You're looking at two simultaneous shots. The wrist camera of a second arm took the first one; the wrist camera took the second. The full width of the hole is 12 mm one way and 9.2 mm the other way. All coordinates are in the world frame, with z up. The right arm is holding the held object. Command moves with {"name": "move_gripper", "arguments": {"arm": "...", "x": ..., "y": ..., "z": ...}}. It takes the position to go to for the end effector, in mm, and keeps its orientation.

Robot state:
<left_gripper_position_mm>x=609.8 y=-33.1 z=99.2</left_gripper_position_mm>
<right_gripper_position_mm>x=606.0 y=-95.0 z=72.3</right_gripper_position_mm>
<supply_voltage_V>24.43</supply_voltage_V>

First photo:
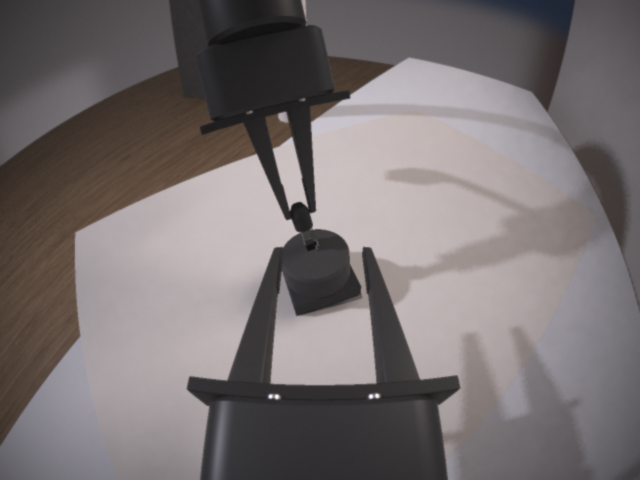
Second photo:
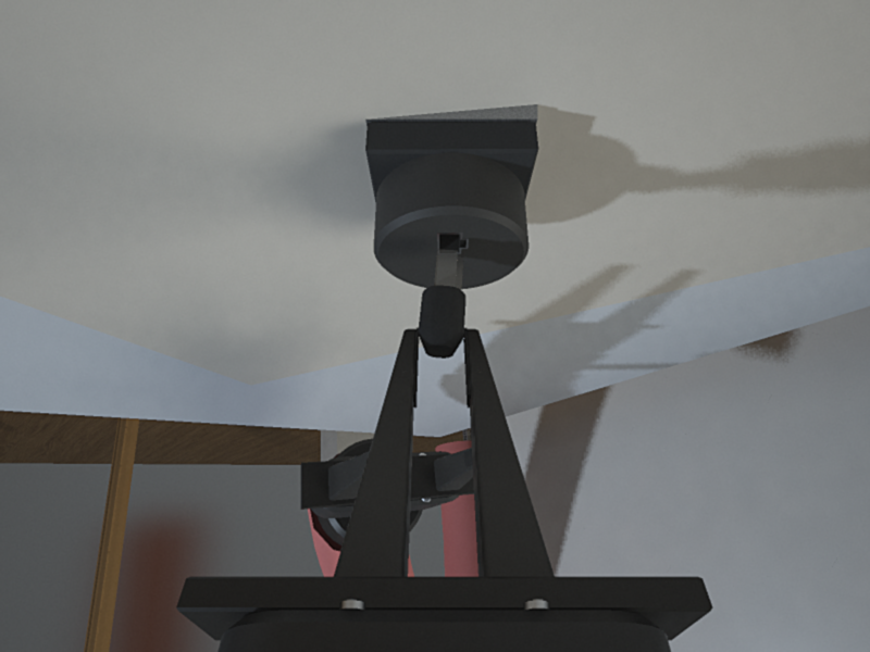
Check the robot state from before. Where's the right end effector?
x=606.0 y=-95.0 z=72.3
